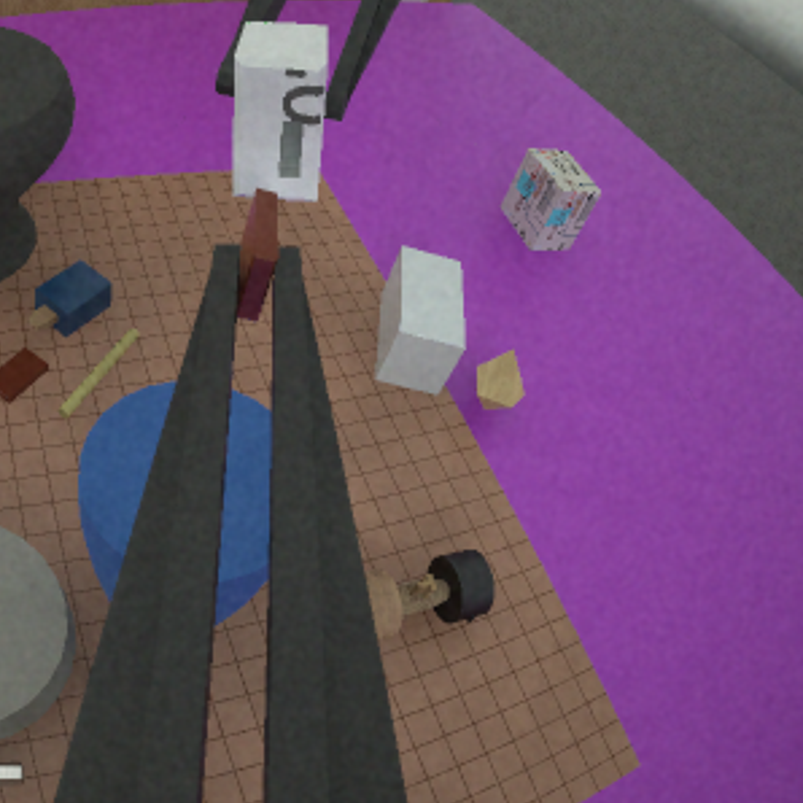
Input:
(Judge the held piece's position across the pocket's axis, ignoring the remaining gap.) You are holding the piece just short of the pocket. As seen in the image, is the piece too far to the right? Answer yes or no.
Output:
No

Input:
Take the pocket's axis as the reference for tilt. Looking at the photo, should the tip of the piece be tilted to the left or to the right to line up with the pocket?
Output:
To the right.

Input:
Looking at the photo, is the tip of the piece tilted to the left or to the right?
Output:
To the left.

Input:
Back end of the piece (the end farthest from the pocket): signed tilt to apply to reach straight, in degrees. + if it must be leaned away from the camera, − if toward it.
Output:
3°

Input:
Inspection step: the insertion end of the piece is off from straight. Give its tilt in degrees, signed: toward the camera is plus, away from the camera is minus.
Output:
-3°

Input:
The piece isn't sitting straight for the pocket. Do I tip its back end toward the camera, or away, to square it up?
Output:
Away

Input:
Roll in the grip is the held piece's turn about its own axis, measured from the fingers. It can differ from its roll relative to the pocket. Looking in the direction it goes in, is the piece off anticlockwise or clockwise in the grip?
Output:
clockwise

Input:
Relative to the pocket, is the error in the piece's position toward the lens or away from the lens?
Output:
Away from the lens

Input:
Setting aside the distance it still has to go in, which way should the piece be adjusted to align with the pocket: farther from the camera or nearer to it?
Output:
Nearer

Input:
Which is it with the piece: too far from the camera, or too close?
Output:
Too far from the camera, 3 mm.

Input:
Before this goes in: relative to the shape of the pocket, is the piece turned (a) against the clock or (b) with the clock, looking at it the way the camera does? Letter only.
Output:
b
